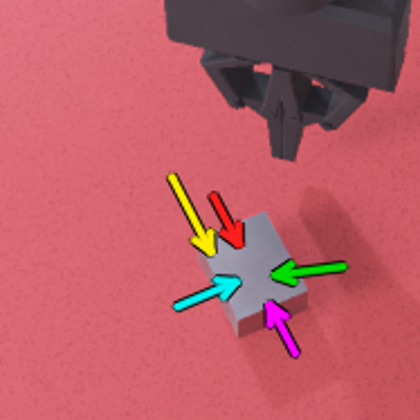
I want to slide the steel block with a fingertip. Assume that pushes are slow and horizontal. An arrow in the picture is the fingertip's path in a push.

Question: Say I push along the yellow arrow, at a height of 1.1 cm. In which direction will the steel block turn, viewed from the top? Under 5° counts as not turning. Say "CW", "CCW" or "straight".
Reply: CCW
